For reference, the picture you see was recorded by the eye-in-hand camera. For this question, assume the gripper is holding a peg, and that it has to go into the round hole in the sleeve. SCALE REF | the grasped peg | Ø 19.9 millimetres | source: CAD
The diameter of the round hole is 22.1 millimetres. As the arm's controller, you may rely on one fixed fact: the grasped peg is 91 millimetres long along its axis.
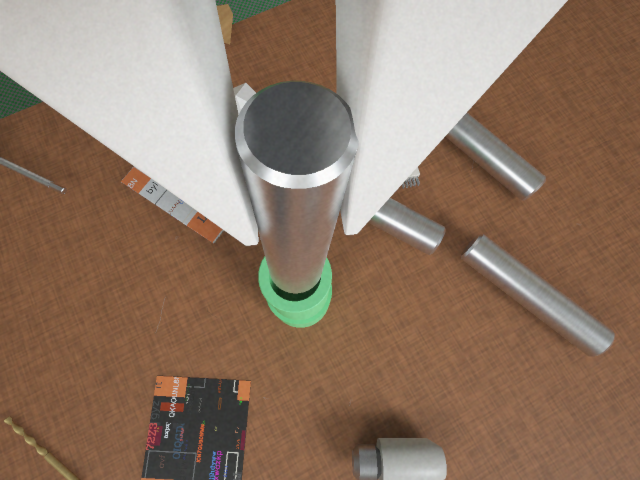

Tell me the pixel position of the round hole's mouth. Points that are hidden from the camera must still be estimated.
[295, 275]

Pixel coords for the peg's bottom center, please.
[295, 267]

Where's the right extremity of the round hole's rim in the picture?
[321, 275]

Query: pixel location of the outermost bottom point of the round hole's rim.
[294, 301]

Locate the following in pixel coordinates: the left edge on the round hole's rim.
[268, 275]

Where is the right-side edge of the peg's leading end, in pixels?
[318, 267]

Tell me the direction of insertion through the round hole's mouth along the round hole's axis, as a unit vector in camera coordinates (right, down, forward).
[-0.02, 0.26, 0.96]

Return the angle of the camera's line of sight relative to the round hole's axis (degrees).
10.7 degrees

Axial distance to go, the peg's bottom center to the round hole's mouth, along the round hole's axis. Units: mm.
Hard to tell from nearly end-on: about 14 to 32 mm. A look from the side would settle it.

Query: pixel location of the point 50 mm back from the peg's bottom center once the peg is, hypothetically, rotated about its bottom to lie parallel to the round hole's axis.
[287, 228]

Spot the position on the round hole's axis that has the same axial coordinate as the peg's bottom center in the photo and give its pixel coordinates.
[292, 265]

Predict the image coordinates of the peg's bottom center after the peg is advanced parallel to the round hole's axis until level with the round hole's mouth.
[297, 277]

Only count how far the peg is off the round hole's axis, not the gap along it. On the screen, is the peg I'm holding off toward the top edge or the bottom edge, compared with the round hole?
bottom

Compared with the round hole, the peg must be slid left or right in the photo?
Left

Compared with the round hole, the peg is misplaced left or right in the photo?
Right

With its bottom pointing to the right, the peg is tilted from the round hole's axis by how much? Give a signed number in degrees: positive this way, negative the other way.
-2.6

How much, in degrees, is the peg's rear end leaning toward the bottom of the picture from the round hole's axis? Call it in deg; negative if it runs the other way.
-2.6

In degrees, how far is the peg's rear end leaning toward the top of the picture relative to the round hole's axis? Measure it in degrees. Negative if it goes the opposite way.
2.6
